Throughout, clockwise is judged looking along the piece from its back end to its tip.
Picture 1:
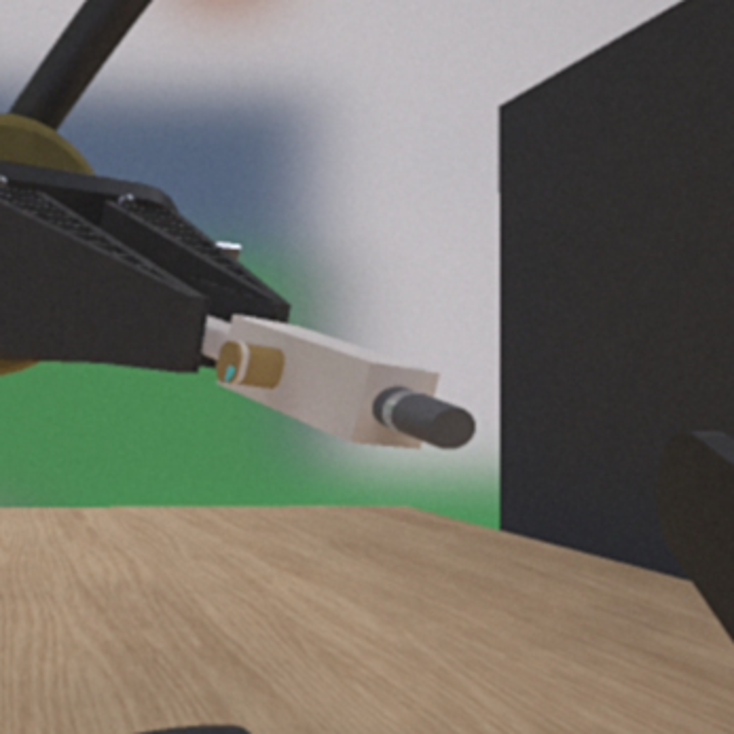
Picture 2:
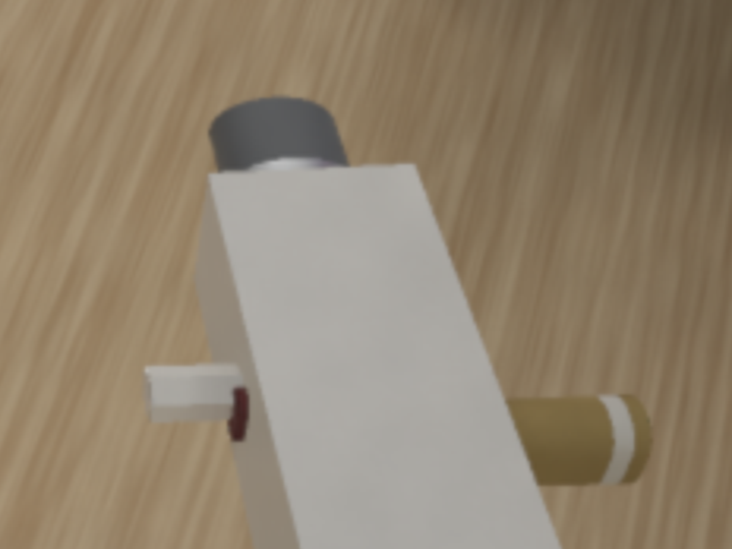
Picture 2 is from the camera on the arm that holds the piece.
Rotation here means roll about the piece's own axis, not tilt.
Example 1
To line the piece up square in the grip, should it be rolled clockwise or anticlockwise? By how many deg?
5° clockwise
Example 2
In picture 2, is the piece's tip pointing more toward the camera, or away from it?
away
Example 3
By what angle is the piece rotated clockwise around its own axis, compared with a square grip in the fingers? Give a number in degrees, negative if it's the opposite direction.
-5
